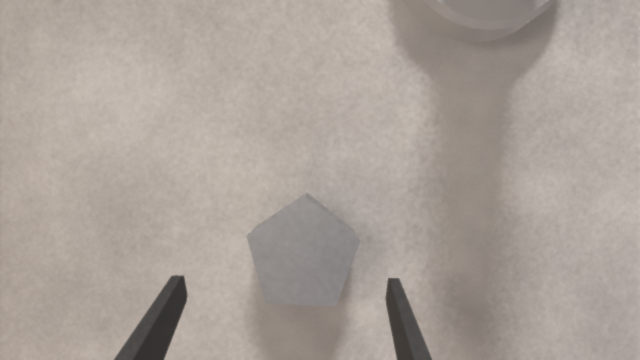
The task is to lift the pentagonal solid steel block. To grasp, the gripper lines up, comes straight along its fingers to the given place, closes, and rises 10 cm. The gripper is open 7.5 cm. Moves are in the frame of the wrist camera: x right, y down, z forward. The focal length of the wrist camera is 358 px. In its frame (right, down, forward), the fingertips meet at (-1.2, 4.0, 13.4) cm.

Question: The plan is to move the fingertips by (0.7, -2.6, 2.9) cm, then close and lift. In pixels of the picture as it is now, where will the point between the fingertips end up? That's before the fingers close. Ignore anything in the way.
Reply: (307, 211)

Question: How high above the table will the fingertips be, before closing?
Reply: 3.0 cm

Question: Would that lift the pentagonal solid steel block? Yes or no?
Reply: No

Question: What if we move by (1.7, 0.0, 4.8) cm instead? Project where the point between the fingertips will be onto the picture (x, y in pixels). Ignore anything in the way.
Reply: (328, 258)

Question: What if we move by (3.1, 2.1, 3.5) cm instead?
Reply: (359, 309)

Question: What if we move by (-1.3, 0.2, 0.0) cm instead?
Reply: (251, 292)
